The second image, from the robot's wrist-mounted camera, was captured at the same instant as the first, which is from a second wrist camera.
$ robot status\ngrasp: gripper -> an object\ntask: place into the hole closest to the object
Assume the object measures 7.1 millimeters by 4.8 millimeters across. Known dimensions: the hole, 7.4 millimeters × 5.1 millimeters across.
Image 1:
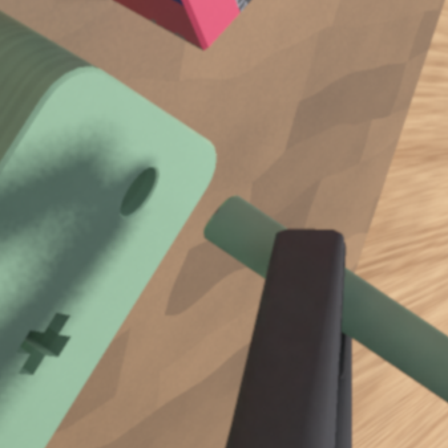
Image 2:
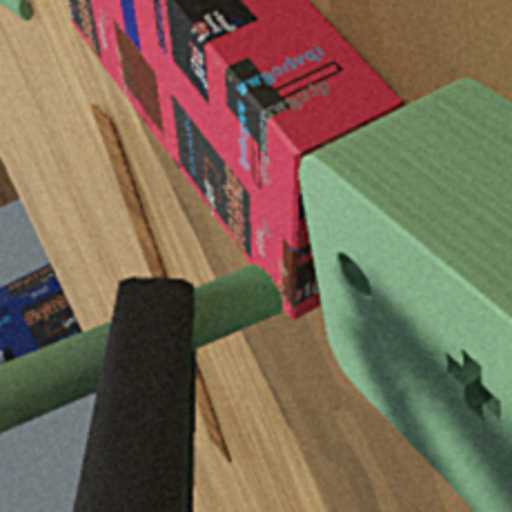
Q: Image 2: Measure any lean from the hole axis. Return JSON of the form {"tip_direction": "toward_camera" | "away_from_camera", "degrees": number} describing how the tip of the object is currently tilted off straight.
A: {"tip_direction": "away_from_camera", "degrees": 8.8}
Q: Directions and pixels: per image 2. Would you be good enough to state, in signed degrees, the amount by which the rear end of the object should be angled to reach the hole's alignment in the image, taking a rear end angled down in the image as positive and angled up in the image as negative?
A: +5.0°
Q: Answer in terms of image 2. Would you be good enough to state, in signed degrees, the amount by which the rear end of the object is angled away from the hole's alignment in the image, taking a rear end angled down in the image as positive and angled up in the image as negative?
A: -5.0°
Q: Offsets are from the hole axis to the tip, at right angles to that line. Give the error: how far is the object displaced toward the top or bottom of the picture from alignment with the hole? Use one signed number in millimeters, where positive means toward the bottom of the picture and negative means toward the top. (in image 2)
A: -3.6 mm
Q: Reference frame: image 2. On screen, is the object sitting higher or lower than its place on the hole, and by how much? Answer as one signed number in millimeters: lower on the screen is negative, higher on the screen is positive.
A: +3.6 mm
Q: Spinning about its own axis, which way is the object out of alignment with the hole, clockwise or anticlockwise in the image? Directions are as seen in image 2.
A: It's out clockwise.
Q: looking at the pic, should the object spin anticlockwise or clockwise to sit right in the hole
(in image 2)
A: anticlockwise
